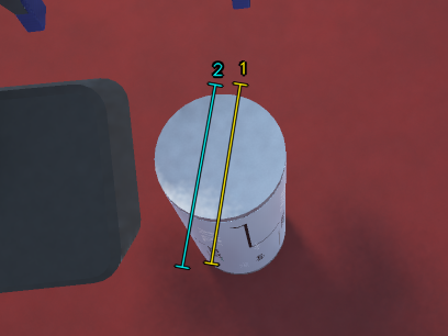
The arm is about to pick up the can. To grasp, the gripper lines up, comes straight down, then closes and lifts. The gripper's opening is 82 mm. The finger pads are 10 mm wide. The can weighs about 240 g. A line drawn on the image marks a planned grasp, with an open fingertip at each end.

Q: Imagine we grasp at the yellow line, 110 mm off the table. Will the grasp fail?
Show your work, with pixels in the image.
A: Open fingertips: (211, 263) and (240, 84)
Way in: clear.
The fingers overlap it by 24 mm from their tips.
Width at the pads: 52 mm
Once gripped, the pads press on it head-on.
Weight: about 240 g
Center of mass: (232, 198), 1 mm horizontally from the middle of where it's gripped
The pads can hold that.
Answer: No
